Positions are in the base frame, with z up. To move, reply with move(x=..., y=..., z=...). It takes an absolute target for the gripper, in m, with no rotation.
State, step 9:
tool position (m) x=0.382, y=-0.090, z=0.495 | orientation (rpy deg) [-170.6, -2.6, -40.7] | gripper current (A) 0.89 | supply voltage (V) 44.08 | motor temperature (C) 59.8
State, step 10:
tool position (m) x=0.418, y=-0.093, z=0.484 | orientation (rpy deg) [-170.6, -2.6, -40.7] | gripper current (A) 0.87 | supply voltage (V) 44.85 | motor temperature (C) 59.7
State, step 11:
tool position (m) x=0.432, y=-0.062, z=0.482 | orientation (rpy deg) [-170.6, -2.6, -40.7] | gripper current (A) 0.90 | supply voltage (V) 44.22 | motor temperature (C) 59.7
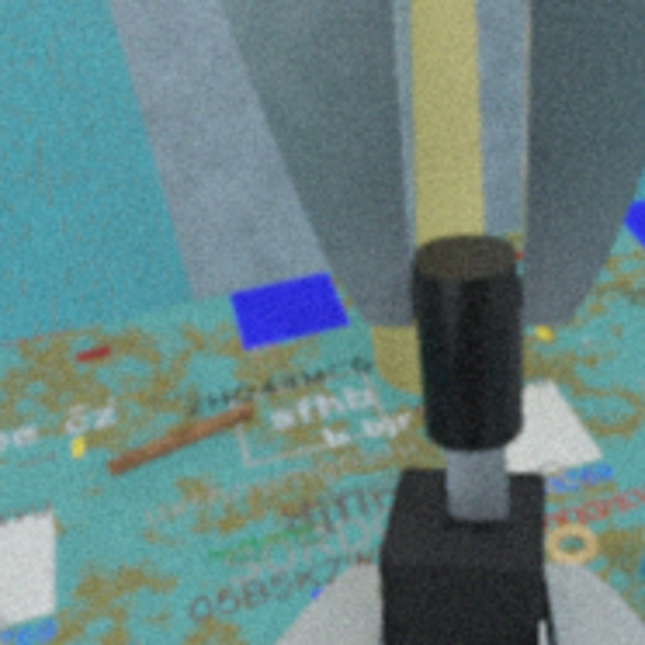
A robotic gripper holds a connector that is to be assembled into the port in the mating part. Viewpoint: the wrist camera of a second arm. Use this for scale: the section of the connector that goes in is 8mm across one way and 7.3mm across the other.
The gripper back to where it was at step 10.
move(x=0.418, y=-0.093, z=0.484)
